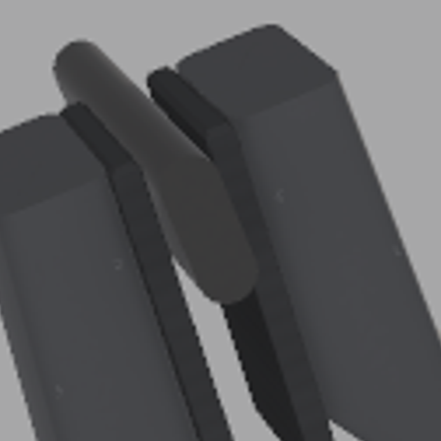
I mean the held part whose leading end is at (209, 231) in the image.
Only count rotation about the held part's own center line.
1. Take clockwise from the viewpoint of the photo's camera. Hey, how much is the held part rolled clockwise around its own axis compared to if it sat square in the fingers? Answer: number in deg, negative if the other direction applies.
-4.5
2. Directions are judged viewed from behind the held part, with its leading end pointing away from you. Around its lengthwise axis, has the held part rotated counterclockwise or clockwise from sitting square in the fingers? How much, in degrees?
Clockwise, 4.5°
